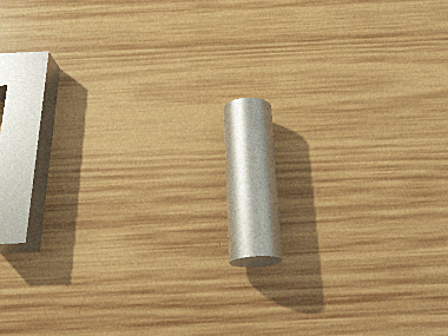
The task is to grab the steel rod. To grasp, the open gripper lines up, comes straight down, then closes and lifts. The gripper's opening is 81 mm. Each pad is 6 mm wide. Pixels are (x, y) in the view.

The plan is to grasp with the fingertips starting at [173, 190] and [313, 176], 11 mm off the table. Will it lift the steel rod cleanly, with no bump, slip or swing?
Yes
